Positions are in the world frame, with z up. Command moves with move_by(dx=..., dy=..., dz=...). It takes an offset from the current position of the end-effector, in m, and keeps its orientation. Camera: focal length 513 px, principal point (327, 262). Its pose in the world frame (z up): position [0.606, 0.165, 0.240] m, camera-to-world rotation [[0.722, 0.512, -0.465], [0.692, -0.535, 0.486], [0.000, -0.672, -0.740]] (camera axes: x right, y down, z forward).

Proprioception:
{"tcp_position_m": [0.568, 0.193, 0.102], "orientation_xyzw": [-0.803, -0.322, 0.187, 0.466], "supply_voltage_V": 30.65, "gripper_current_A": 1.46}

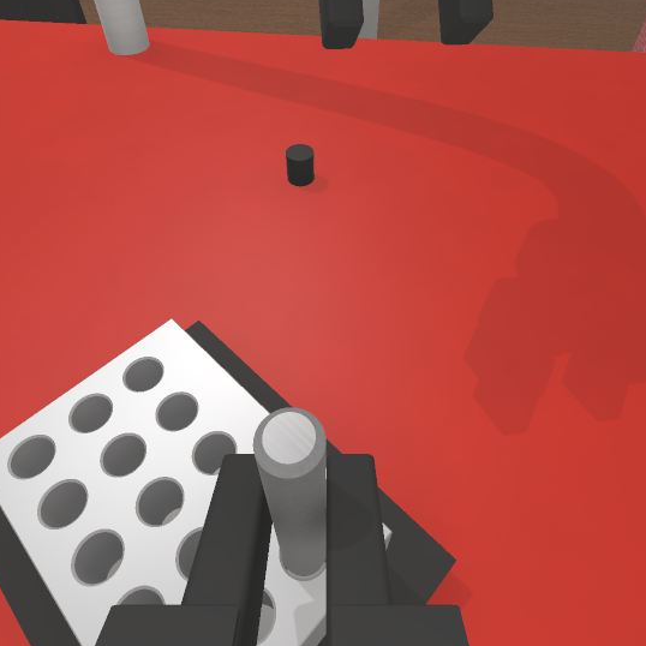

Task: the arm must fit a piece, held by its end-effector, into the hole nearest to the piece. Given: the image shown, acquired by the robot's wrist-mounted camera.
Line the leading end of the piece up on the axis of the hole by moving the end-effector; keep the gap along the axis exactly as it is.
move_by(dx=0.000, dy=0.000, dz=0.000)
